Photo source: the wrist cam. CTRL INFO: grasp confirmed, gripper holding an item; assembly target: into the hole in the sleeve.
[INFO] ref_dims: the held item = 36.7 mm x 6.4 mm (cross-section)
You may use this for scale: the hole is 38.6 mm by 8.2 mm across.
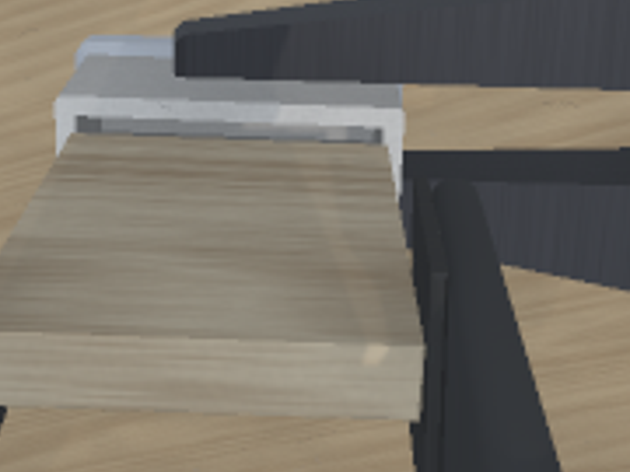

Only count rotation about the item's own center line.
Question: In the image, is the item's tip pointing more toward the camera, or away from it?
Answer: away
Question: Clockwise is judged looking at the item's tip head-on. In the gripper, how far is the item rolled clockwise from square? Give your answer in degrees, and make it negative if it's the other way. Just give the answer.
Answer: -2
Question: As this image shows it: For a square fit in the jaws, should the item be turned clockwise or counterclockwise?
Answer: counterclockwise
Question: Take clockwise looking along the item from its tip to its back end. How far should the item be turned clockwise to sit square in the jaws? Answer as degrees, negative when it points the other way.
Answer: 2
